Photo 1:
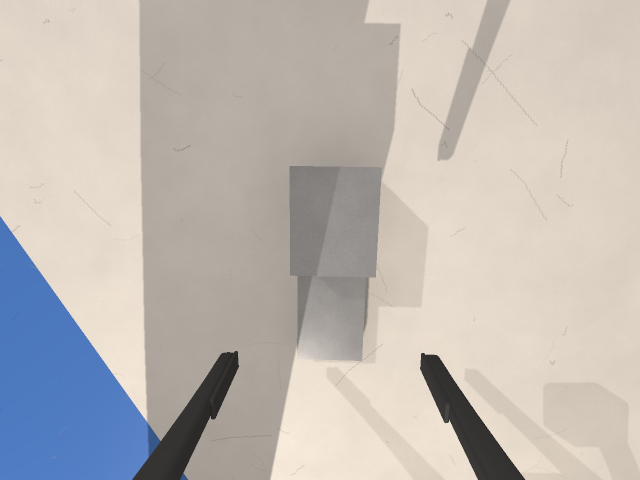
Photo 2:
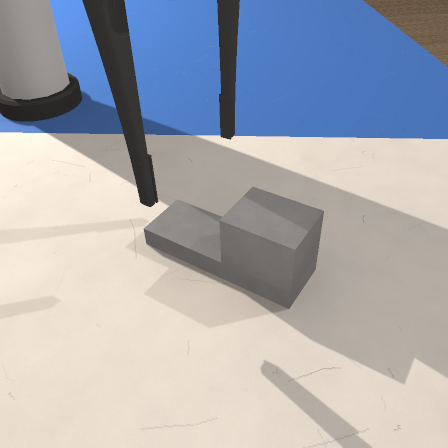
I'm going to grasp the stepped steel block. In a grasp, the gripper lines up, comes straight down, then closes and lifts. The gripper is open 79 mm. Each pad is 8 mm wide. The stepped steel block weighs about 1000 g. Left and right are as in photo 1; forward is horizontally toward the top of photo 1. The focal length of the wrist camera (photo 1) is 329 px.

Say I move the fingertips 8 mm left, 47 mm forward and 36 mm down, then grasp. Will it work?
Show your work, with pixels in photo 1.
Open fingertips: (236, 236) and (391, 236)
Their height above the table: 29 mm
Way in: clear.
The fingers overlap it by 21 mm from their tips.
Width at the pads: 39 mm
Once gripped, the pads press on it head-on.
Weight: about 1000 g
Center of mass: (332, 243), 6 mm horizontally from the middle of where it's gripped
The pads can hold that.
Answer: Yes

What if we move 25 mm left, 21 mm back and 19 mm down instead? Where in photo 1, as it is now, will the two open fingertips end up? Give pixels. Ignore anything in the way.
(201, 374) and (357, 376)

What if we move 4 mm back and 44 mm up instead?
(200, 452) and (459, 457)

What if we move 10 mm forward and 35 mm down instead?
(254, 304) and (403, 305)

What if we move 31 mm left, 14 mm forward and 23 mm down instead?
(188, 306) and (346, 307)
